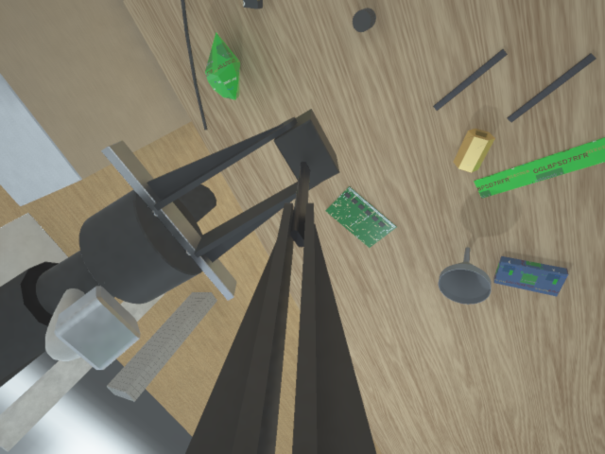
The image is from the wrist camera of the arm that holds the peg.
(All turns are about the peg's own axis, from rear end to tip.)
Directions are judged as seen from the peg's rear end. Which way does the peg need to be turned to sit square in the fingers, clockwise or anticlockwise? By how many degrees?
30° clockwise
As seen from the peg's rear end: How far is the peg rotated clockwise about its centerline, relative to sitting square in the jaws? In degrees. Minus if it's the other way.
-30
